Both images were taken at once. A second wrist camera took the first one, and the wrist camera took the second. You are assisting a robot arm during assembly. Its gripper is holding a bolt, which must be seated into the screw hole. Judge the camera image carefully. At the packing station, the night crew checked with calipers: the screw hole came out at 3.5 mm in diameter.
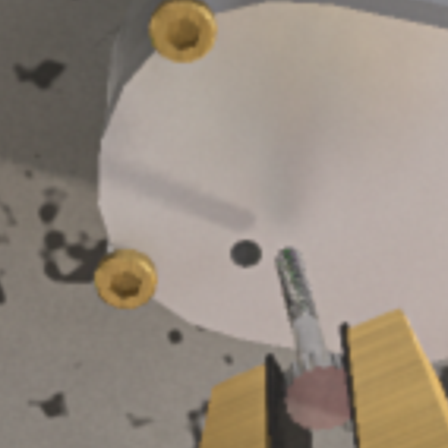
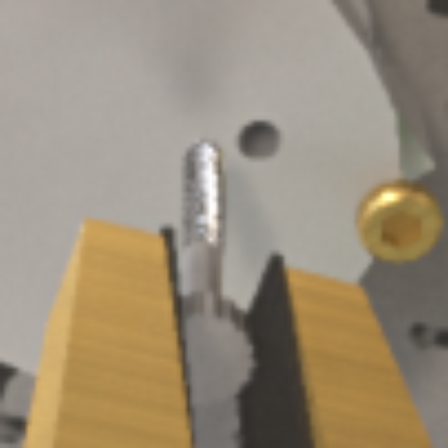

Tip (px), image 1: (288, 258)
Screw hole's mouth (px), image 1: (246, 253)
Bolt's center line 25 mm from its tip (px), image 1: (320, 385)
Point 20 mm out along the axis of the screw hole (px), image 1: (251, 355)
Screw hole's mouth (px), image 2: (259, 140)
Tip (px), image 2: (204, 155)
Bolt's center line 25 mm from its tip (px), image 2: (200, 341)
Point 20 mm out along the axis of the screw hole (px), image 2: (283, 286)
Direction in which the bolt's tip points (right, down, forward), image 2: [0.03, -0.48, 0.88]
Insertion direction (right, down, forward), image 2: [-0.05, -0.50, 0.87]
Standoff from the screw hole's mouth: 4.6 mm
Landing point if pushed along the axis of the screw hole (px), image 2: (200, 124)
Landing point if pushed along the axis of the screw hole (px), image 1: (286, 236)

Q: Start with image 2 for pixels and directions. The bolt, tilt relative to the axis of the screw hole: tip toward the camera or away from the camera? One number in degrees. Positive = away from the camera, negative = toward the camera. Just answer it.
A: +2

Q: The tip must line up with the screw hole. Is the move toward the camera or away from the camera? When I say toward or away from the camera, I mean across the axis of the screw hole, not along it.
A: Away

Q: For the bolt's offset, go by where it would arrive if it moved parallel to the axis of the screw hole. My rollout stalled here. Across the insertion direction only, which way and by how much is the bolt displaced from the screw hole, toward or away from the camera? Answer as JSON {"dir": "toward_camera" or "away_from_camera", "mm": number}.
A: {"dir": "toward_camera", "mm": 2.2}

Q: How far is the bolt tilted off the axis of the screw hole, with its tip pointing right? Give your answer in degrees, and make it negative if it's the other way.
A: +4

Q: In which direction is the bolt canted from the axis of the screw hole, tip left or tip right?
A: Right

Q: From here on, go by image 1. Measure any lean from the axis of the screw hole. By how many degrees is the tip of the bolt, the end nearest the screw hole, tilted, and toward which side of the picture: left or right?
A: 4° to the left

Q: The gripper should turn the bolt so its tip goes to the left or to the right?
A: So the tip goes to the right.
